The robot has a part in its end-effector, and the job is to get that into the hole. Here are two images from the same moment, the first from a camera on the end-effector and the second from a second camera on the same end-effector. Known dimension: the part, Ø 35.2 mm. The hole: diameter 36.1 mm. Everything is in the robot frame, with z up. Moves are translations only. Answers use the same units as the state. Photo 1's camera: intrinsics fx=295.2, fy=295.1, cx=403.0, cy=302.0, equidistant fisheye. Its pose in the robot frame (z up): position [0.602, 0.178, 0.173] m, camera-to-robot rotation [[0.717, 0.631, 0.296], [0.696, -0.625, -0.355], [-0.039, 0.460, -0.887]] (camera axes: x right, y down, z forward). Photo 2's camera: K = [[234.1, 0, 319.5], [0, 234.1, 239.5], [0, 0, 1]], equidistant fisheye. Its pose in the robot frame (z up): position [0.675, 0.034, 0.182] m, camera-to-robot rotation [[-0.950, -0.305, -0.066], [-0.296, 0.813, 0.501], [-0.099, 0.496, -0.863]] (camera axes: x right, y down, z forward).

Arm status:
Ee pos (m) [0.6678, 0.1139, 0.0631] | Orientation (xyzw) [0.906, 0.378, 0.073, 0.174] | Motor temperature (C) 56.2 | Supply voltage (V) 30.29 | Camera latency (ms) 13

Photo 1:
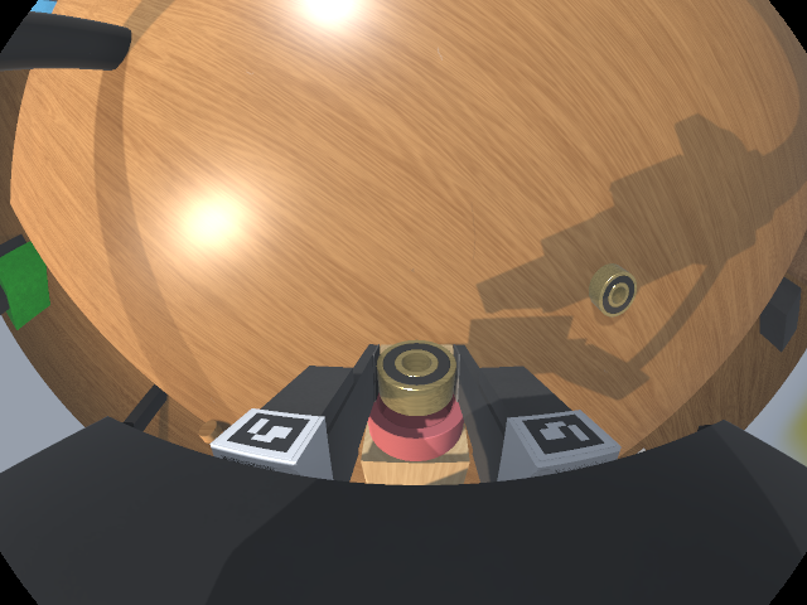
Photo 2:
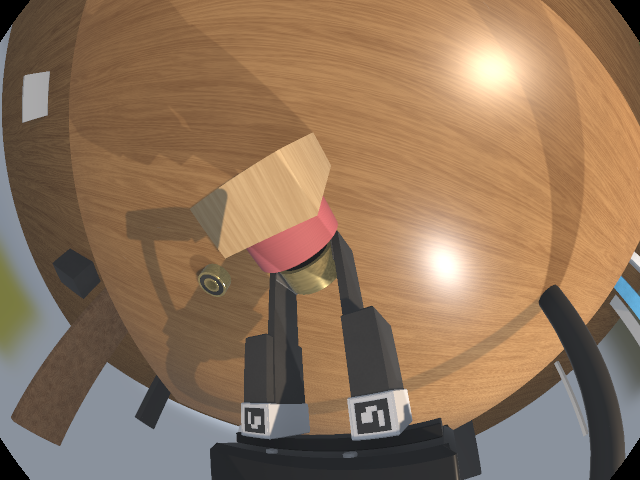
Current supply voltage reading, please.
30.29 V
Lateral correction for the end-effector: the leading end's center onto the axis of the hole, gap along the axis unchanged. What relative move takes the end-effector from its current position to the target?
[-0.0001, -0.0001, -0.0003]
